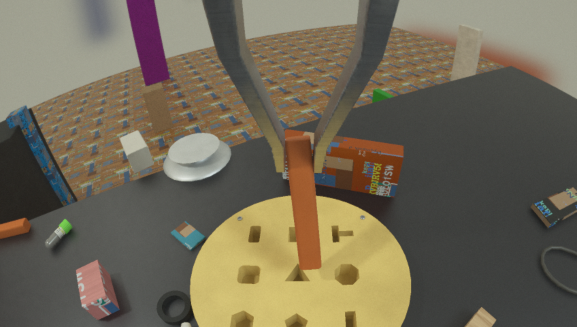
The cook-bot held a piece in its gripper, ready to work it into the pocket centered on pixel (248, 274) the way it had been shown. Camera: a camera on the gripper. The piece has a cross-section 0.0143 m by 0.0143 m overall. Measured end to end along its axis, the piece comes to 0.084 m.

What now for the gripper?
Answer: Swing the piece's top 23.0° toward the viewer, pivoting on its lower end. Shift the piece 43.4 mm to the left and 9.4 mm away from the viewer. Then push it straight in.

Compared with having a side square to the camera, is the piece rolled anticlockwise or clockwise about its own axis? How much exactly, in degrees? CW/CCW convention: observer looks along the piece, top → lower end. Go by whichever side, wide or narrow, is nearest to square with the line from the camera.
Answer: 3.6° clockwise

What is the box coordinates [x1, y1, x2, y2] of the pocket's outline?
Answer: [236, 264, 260, 283]

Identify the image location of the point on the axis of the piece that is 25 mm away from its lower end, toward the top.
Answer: (307, 231)

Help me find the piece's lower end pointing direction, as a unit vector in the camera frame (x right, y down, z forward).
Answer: [0.11, 0.96, 0.25]

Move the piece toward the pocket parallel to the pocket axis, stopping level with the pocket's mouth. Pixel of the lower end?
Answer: (310, 276)
